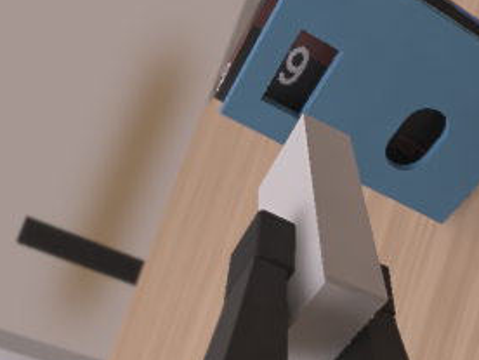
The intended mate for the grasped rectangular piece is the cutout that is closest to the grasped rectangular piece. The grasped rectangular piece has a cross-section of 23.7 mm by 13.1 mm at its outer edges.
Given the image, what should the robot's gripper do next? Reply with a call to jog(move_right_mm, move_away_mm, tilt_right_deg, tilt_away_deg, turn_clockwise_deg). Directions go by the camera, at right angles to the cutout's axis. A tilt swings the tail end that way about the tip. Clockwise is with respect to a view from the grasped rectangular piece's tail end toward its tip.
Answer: jog(2.6, -2.7, 0, 1, 2)

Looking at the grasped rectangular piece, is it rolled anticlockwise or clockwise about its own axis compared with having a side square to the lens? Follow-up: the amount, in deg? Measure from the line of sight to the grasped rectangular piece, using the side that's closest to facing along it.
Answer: clockwise, 35.0 deg
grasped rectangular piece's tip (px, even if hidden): (302, 161)
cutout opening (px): (301, 76)
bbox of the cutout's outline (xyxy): [261, 29, 342, 119]
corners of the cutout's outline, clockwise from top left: (302, 29), (342, 52), (299, 119), (261, 99)
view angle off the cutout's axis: 24.0 deg
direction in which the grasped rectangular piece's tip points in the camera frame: [-0.04, -0.66, 0.75]
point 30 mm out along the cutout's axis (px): (307, 124)
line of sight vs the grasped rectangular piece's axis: 30.4 deg
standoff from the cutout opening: 0.0437 m
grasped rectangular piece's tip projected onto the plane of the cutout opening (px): (293, 86)
